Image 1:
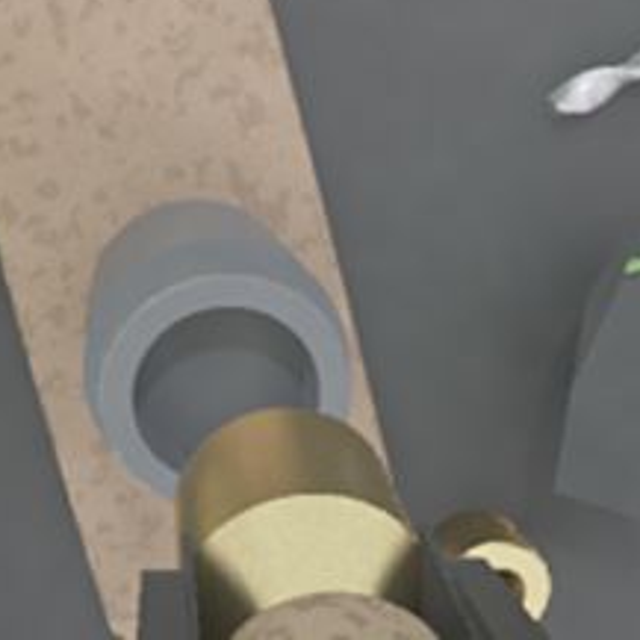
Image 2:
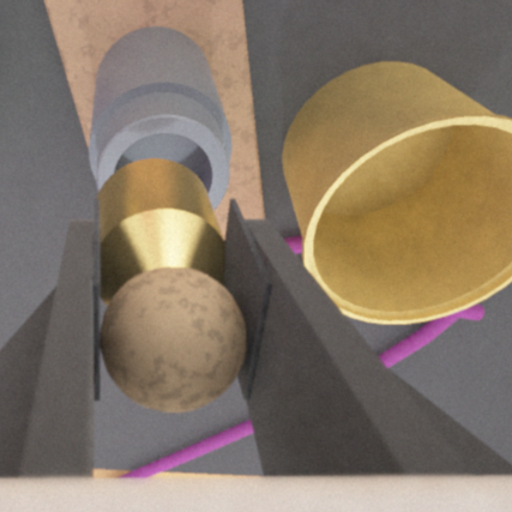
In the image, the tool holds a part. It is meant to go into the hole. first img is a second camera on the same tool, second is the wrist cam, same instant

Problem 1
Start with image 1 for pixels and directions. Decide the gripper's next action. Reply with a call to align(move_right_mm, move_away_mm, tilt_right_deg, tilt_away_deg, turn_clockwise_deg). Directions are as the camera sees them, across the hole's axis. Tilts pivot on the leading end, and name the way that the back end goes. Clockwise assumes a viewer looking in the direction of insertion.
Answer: align(-1.5, -5.7, 3, -4, 0)
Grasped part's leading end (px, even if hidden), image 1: [282, 503]
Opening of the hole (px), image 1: [226, 397]
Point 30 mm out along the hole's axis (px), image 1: [258, 490]
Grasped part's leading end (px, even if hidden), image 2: [151, 212]
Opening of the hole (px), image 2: [162, 179]
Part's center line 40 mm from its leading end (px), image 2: [176, 365]
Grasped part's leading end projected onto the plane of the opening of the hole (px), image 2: [147, 157]
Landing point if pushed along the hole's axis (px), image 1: [256, 438]

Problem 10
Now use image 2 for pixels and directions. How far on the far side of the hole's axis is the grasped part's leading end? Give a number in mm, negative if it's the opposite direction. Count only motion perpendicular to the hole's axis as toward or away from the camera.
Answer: -5

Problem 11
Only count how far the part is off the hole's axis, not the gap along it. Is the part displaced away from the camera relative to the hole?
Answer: No
